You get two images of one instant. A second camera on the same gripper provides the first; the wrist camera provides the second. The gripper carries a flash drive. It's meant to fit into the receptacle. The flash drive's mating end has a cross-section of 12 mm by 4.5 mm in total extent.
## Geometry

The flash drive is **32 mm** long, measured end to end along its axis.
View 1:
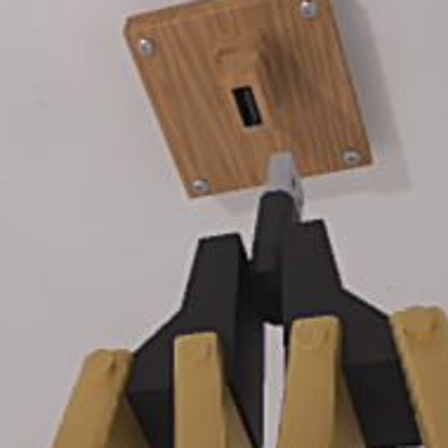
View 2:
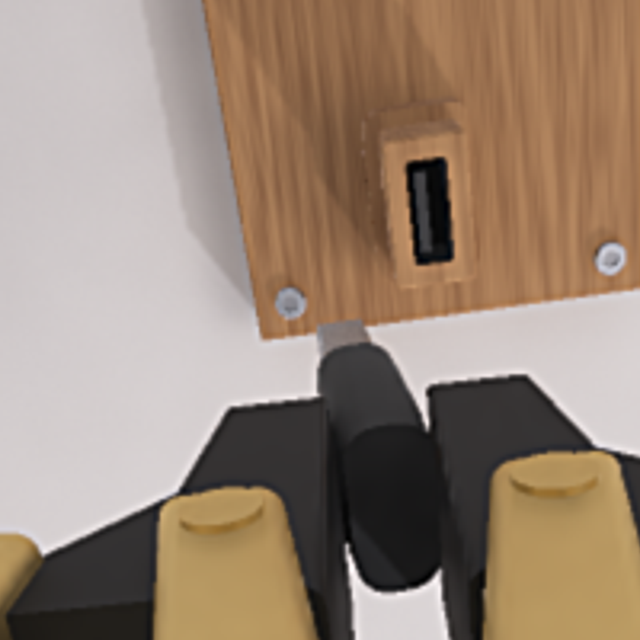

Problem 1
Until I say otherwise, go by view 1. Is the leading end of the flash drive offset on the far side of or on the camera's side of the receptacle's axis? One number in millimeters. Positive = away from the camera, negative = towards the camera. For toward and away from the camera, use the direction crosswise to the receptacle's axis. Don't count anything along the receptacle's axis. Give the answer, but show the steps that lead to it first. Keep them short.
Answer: Tip at (287, 174), receptacle at (247, 106)
Gap along the axis ≈ 38.6 mm
Pushed straight in, it lands at (284, 73)
Its miss has a component of 34.5 px towards the camera
Scale that way ≈ 3.24 px/mm
Offset = 34.5 / 3.24 = 10.6 mm
Answer: -10.6
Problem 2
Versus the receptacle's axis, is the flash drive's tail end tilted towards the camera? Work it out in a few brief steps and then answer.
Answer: If it were straight, the flash drive would be seen about 40° from end-on
It's seen about 42° from end-on
Its tail end leans 42 - 40 = 2° away from the camera, so its tip points towards the camera
Answer: No
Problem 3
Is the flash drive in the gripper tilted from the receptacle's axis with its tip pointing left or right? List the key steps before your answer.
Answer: Tip at (287, 174)
30 mm back along its center line: (274, 290)
If it were straight, that would be at (291, 288)
The difference has a component of 17.3 px left
At about 5.69 px/mm, that's 17.3 / 5.69 = 3.0 mm
Its tail end leans asin(3.0 / 30) = 6° that way, so its tip points right
Answer: Right
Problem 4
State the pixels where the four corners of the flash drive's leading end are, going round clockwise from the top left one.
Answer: (270, 153), (291, 151), (304, 195), (284, 197)
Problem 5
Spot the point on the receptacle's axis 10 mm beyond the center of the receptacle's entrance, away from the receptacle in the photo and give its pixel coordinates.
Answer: (246, 130)
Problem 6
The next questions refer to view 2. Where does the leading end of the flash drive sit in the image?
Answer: (345, 381)
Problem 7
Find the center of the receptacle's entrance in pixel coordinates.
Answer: (430, 212)
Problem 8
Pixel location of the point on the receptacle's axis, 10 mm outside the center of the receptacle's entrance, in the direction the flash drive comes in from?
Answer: (436, 228)
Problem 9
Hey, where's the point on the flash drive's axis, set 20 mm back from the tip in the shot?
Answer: (372, 454)
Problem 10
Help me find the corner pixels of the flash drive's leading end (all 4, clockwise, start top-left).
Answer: (315, 324), (361, 317), (373, 435), (330, 441)
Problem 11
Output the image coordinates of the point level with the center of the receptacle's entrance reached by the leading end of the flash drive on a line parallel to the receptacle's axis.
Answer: (343, 287)
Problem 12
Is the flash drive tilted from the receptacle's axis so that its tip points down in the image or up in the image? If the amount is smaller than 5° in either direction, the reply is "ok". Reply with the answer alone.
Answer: ok
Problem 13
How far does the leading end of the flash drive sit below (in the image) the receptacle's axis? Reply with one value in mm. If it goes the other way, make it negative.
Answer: +9.2
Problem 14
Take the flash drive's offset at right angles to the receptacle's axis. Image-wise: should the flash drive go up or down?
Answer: Up
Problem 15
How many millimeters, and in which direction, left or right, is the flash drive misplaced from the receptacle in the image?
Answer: 10.9 mm, left
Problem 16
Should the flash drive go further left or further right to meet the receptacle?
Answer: right
